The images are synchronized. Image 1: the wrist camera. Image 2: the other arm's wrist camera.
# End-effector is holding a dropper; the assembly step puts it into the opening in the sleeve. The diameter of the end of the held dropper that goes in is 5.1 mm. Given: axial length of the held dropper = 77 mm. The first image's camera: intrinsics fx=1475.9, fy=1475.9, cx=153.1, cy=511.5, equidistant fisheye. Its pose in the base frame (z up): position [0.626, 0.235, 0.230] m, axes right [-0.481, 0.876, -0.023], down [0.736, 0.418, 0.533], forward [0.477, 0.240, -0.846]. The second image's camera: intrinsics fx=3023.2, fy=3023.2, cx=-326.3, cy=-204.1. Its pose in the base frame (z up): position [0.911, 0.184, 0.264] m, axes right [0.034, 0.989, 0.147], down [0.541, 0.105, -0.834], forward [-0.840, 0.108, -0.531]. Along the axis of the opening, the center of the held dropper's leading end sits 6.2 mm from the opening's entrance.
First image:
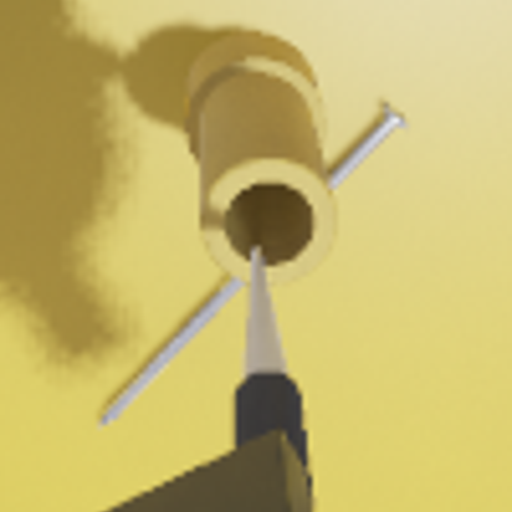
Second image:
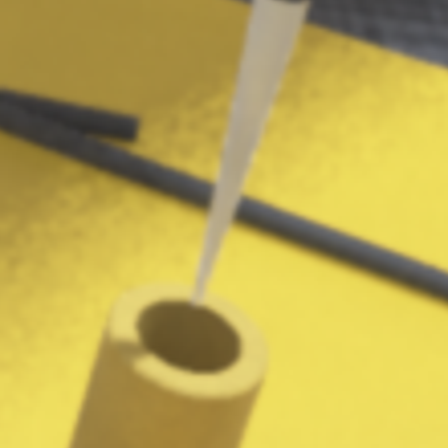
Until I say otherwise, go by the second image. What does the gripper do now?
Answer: It's lined up and straight, so guide it straight in.

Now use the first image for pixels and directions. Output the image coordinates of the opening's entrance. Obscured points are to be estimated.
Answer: [269, 224]

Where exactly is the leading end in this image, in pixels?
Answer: [256, 250]

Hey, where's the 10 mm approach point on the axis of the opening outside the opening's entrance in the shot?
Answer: [273, 254]

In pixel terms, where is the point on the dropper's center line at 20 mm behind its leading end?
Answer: [261, 316]

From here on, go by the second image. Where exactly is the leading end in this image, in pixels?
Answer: [196, 302]

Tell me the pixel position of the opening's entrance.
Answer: [188, 336]

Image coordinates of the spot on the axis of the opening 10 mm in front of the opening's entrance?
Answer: [212, 263]

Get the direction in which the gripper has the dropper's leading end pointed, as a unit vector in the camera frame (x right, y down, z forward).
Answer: [-0.12, 0.84, 0.52]

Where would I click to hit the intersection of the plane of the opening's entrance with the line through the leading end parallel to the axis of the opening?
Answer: [181, 347]

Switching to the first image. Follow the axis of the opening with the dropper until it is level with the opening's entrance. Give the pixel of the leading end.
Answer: [254, 231]
